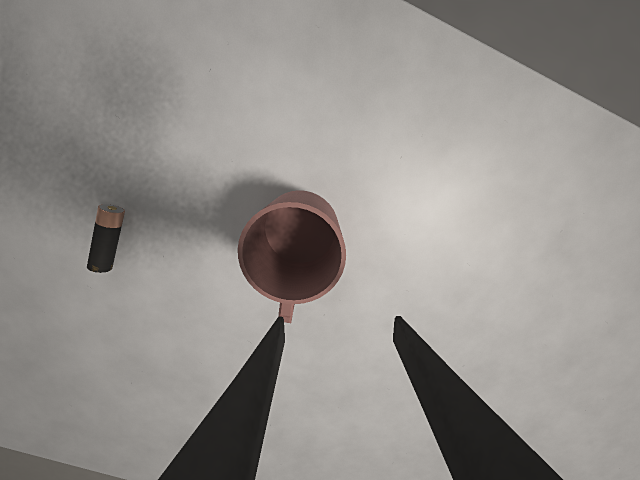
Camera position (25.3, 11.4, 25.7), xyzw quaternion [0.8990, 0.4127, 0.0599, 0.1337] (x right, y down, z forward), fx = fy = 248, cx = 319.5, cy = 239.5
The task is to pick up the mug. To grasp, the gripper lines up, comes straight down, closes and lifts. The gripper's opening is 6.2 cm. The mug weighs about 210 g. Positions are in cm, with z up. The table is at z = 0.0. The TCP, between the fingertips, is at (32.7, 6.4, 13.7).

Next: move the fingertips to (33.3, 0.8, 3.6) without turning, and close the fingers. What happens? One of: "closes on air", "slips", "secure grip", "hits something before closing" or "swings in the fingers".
secure grip

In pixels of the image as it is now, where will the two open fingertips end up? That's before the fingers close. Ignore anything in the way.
(262, 300) and (323, 299)

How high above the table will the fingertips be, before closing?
3.6 cm

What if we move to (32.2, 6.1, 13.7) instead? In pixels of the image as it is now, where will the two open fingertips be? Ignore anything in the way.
(274, 326) and (384, 325)

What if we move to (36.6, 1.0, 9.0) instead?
(276, 360) and (351, 360)

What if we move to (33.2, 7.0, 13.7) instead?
(296, 328) and (406, 327)

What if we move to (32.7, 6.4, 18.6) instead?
(266, 411) and (430, 411)
